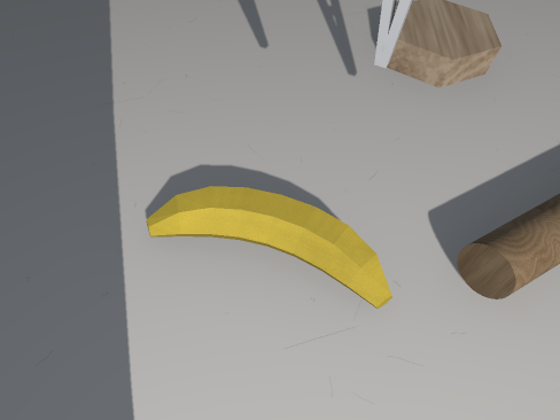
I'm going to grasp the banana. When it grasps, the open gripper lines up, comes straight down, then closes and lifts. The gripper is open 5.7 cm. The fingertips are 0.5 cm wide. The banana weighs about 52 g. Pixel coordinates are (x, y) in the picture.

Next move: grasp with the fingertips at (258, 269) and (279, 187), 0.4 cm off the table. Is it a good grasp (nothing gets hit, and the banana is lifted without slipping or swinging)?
Yes
